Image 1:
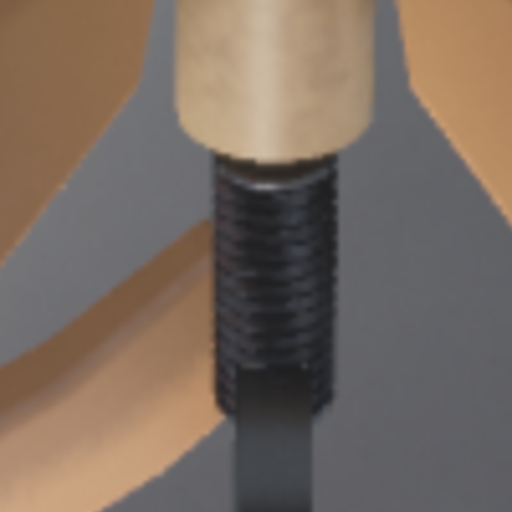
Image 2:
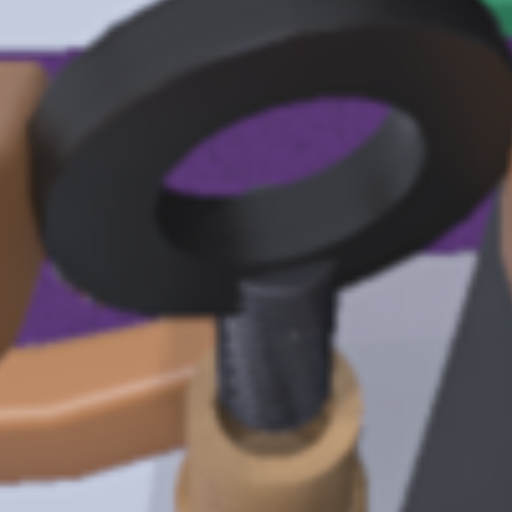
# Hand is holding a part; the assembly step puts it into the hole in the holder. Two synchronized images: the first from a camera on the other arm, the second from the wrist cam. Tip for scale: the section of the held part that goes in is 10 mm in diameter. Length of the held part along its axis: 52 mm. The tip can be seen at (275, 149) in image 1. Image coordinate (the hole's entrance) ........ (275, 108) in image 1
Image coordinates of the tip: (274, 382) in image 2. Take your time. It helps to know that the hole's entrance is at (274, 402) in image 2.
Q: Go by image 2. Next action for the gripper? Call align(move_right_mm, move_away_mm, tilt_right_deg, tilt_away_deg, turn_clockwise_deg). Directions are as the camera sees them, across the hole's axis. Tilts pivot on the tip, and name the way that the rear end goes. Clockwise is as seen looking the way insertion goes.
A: align(0.0, 0.0, 0, 0, 0)
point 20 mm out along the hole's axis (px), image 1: (273, 327)
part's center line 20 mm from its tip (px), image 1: (274, 365)
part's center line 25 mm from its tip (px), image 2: (277, 224)
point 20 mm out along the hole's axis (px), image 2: (277, 283)
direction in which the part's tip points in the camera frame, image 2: [-0.02, 0.61, 0.79]
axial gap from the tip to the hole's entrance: 4 mm
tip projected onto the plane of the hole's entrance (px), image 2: (274, 402)
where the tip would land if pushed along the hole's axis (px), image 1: (275, 108)
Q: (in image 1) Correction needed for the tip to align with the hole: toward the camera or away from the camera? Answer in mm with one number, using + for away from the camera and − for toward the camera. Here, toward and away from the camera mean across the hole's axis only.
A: 0
